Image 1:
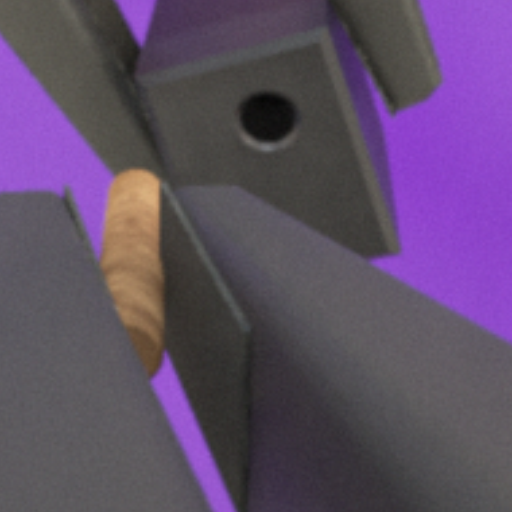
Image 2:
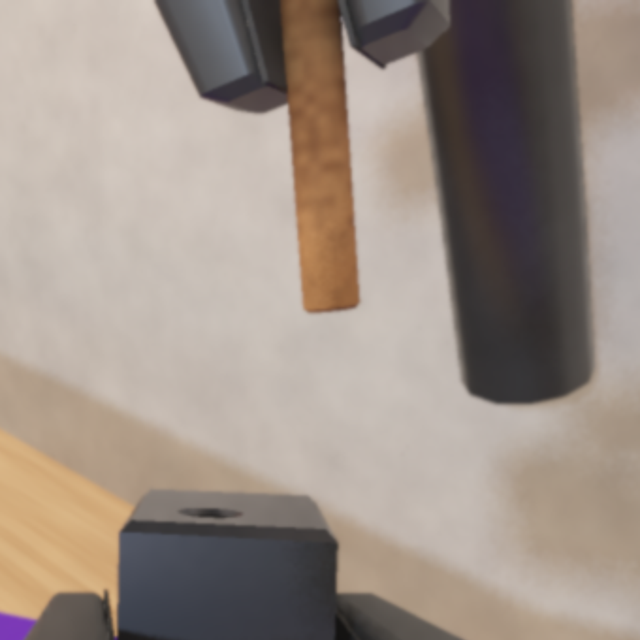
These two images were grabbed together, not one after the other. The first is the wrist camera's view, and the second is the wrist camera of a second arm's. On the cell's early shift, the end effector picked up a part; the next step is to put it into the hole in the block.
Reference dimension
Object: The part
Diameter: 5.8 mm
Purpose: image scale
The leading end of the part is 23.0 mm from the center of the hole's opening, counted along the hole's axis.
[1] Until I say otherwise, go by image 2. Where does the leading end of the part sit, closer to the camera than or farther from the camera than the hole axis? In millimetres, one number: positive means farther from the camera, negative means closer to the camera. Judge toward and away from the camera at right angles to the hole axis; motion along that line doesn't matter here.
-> -3.9
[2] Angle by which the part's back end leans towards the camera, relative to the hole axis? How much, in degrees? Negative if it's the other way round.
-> 6.4
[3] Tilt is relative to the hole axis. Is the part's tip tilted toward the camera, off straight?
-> No.
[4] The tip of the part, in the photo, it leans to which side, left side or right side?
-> right
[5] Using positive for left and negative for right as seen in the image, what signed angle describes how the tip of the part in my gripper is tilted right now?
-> -6.5°
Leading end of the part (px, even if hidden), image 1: (136, 195)
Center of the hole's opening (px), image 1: (267, 120)
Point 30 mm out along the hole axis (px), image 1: (262, 237)
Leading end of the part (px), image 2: (331, 310)
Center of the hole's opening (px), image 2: (210, 512)
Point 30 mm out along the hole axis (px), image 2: (218, 248)
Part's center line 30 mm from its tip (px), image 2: (311, 13)
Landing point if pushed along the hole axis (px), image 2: (322, 523)
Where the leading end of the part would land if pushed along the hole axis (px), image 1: (155, 113)
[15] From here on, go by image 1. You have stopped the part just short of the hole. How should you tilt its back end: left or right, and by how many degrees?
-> Left, 3.5°
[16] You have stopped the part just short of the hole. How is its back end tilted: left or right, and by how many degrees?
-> Right, 3.5°
